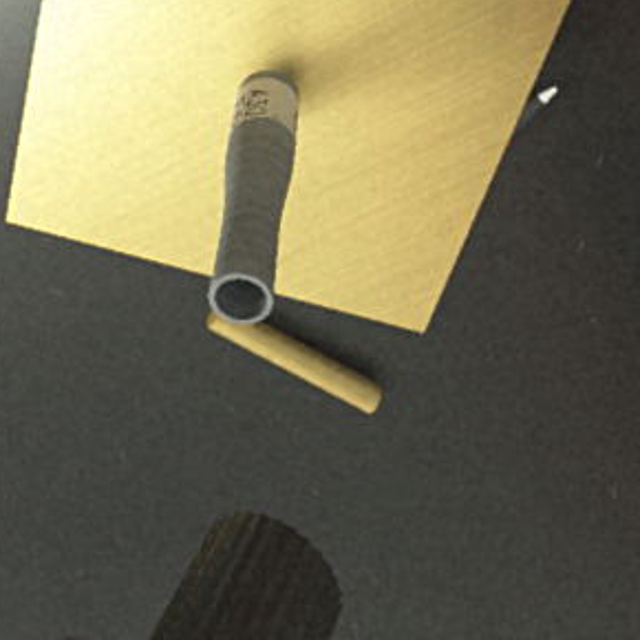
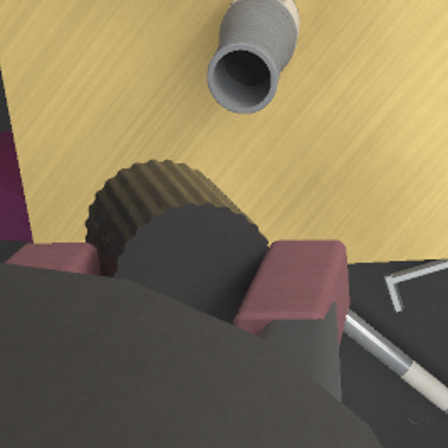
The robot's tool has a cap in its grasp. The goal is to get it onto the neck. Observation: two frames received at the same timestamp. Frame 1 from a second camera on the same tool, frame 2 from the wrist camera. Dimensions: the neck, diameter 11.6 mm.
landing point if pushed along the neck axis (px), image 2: [203, 129]
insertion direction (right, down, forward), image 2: [-0.10, -0.42, 0.90]
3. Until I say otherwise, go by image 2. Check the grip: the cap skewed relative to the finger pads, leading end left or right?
left
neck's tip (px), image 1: [240, 299]
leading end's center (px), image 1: [272, 572]
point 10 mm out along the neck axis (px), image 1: [235, 342]
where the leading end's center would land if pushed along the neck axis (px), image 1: [291, 275]
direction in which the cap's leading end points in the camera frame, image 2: [-0.43, -0.37, 0.82]
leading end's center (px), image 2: [159, 230]
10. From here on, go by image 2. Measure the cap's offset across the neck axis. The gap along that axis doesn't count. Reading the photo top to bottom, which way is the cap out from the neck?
Toward the bottom
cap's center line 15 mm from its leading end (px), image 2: [187, 268]
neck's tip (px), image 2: [242, 79]
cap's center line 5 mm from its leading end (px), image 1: [255, 608]
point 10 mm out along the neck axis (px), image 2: [237, 91]
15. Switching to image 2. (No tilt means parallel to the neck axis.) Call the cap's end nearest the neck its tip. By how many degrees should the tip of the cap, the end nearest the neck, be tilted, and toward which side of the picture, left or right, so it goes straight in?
19.7° to the right
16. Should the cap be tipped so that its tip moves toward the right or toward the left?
Its tip should move toward the right.
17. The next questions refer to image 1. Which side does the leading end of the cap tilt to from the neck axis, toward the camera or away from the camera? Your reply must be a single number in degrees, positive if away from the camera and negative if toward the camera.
3.3
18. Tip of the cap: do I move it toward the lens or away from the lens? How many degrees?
Toward the lens, 3.3°
